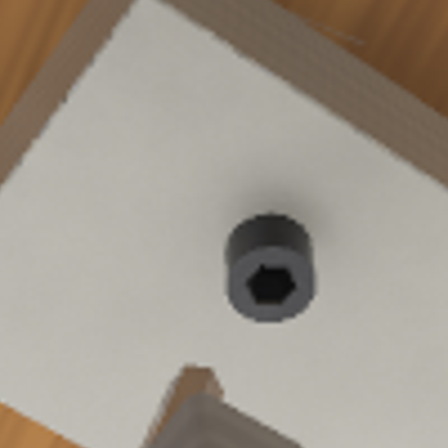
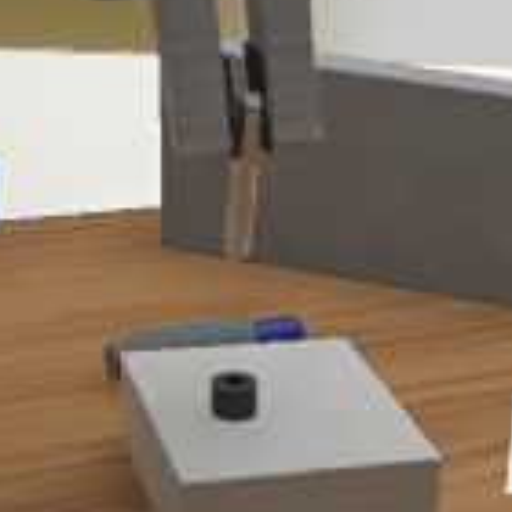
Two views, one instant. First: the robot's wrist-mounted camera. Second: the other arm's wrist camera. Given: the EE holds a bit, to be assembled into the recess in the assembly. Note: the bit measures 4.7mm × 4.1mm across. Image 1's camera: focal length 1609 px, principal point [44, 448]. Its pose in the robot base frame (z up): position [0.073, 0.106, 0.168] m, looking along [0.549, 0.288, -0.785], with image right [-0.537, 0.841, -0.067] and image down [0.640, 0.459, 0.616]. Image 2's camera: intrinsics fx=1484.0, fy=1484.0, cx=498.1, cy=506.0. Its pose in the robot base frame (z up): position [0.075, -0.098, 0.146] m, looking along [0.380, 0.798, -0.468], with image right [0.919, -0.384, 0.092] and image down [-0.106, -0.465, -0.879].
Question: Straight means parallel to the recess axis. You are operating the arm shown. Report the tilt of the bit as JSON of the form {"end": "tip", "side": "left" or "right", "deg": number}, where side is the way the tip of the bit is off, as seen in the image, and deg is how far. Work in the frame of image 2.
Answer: {"end": "tip", "side": "left", "deg": 4.0}

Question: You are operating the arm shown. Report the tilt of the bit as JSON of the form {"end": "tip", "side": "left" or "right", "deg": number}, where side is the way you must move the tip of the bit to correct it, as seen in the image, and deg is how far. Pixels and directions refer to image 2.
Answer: {"end": "tip", "side": "right", "deg": 4.0}

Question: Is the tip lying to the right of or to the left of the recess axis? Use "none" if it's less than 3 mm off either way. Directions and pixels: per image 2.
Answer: none

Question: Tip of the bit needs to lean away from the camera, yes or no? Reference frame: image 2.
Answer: No

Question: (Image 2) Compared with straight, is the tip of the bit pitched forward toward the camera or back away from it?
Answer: The tip is pitched back away from the camera.

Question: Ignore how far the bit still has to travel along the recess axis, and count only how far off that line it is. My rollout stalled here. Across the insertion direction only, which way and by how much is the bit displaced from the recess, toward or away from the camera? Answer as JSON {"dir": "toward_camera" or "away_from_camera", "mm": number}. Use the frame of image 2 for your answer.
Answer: {"dir": "toward_camera", "mm": 12.0}

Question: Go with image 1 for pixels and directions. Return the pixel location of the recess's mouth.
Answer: [271, 285]

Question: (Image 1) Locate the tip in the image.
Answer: [197, 386]

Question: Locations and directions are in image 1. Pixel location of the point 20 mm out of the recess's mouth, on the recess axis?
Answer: [280, 401]

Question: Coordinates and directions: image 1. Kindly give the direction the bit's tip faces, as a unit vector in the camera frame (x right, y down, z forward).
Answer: [0.27, -0.50, 0.82]

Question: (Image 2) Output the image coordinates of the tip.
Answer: [236, 253]

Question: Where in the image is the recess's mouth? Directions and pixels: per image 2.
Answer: [234, 380]

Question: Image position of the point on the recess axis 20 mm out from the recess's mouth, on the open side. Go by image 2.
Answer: [235, 283]

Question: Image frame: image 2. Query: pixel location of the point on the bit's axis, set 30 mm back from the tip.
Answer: [250, 99]

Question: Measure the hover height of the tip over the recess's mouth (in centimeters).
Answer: 3.02 cm

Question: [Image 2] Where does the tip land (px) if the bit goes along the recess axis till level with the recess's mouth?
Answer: [234, 406]

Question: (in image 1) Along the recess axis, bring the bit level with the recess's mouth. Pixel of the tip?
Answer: [195, 208]
